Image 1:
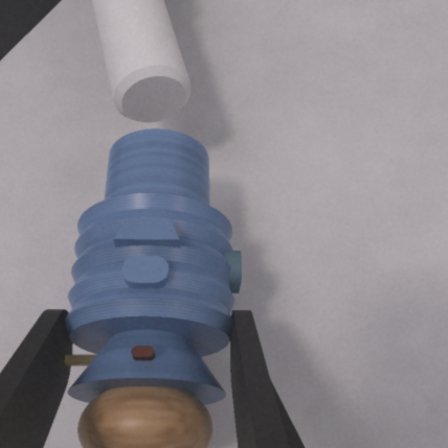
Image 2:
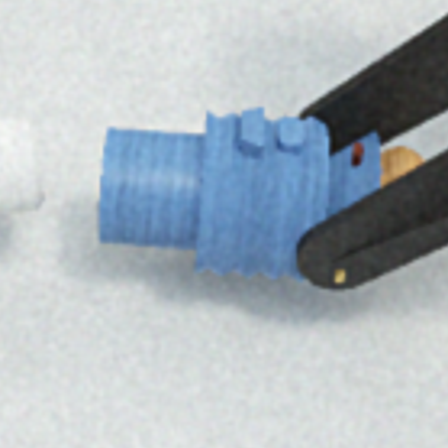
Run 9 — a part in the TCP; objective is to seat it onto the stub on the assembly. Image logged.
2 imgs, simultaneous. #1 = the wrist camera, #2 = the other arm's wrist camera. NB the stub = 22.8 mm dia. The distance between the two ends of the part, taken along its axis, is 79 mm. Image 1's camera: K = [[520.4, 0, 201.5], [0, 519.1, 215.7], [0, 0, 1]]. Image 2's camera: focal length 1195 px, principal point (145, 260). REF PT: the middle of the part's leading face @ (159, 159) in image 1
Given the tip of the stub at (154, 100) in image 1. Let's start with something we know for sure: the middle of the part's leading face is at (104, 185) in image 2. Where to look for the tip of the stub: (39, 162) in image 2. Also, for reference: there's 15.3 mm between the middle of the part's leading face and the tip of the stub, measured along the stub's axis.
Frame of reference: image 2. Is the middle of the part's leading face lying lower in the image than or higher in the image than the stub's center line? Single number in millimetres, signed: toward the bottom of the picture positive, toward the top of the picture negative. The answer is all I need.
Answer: 7.1
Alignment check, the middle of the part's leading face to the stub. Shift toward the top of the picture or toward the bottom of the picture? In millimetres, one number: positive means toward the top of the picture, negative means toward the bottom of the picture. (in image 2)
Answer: 7.1
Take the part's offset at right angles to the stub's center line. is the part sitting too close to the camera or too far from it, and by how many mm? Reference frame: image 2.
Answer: too far from the camera, 4.0 mm
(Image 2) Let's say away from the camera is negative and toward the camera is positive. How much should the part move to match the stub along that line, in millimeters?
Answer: +4.0 mm
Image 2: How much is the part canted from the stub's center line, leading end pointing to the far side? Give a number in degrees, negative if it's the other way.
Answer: 10
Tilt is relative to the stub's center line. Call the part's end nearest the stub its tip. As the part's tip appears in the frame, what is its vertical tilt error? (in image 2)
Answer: Tip tilted up
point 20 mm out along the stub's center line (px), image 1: (168, 154)
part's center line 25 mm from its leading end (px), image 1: (155, 237)
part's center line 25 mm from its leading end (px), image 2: (205, 192)
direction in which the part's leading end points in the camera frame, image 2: [-1.00, -0.07, 0.03]
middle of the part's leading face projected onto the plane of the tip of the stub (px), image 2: (42, 191)
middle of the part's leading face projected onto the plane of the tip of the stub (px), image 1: (149, 119)
